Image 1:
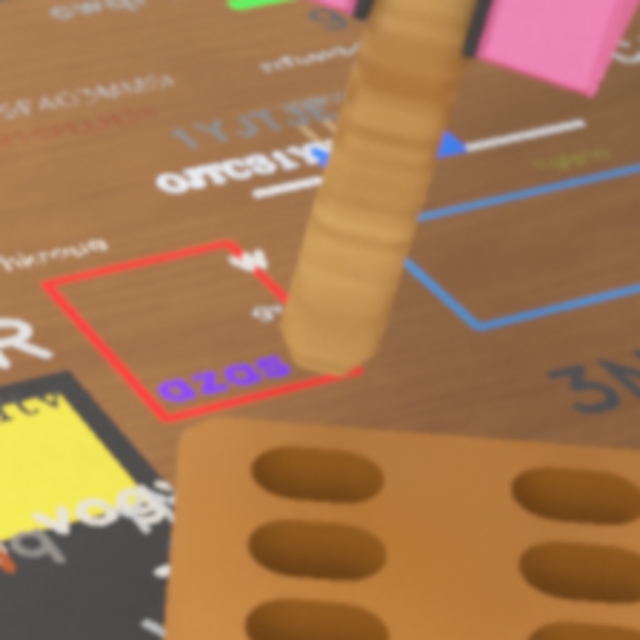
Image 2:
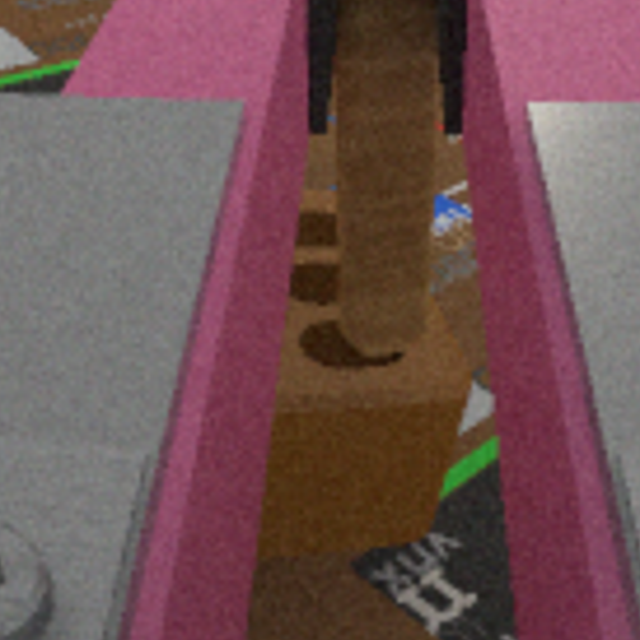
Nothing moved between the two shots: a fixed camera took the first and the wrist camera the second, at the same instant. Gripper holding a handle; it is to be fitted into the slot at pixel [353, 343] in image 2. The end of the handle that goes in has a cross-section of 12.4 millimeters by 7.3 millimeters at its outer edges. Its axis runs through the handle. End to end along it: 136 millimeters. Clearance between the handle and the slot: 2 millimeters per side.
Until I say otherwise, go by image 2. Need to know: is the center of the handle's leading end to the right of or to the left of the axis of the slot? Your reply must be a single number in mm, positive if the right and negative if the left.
4.5

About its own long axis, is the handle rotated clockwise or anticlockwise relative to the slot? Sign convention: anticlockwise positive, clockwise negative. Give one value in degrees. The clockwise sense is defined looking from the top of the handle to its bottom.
-3

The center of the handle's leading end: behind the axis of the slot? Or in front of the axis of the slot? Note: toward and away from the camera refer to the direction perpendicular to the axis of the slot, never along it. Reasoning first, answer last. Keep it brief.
Image 2: bottom at (384, 344), slot at (353, 343)
Image 1: bottom at (321, 362), slot at (317, 474)
Let g be the gap along the axis, d the offset away from image 2's camera, and s the offset to the right in image 2
s ≈ 4.5 mm
In image 2 it looks 0.7 mm out along the axis: 0.77 g + 0.64 d - 0.01 s = 0.7
In image 1 it looks 13.8 mm out along the axis: 0.82 g - 0.54 d + 0.19 s = 13.8
Solving: g = 9.2 mm, d = -9.9 mm
Answer: In front

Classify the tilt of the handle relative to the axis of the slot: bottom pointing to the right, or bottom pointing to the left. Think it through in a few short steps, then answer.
Bottom at (384, 344)
50 mm back along its center line: (387, 18)
If it were straight, that would be at (450, 19)
The difference has a component of 62.8 px to the left
At about 8.58 px/mm, that's 62.8 / 8.58 = 7.3 mm
Its top leans asin(7.3 / 50) = 8° that way, so its bottom points to the right
Answer: Right
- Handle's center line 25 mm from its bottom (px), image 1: (371, 193)
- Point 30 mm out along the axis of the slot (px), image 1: (340, 264)
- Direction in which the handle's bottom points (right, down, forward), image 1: [-0.17, 0.82, 0.55]
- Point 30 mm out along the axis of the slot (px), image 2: (384, 179)
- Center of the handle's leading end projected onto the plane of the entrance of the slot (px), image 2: (374, 391)
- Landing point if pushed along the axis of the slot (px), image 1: (315, 424)

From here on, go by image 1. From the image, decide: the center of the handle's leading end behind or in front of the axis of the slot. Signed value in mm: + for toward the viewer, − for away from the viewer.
-10.8

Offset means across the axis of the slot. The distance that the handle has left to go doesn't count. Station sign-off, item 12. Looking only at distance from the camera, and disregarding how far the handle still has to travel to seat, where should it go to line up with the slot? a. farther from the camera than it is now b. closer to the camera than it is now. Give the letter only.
b
